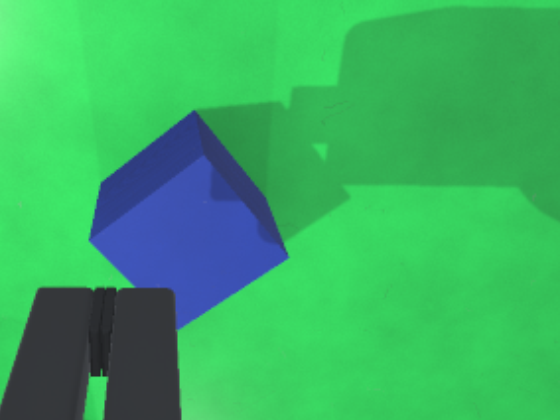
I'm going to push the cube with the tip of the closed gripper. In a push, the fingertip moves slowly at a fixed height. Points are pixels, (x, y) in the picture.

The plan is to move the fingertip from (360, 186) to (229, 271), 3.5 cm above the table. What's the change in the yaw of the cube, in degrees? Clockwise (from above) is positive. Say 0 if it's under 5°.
45
